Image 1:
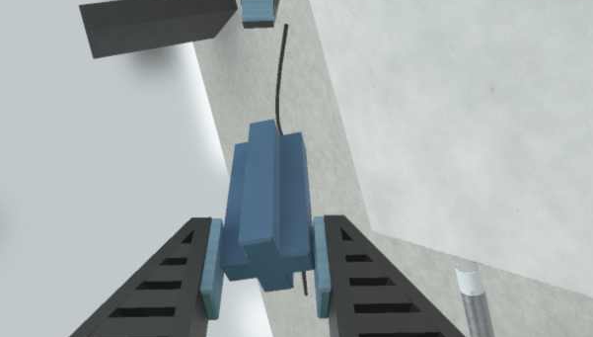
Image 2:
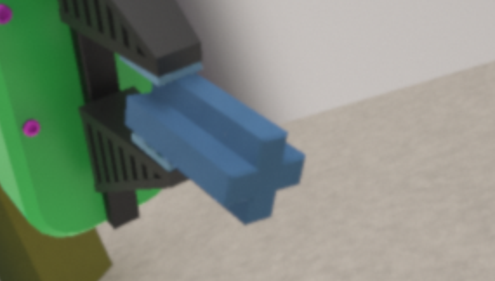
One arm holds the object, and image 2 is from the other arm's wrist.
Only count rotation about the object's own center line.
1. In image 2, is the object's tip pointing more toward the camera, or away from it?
Toward
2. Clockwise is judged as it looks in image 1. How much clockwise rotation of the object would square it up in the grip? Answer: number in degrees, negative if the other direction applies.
13
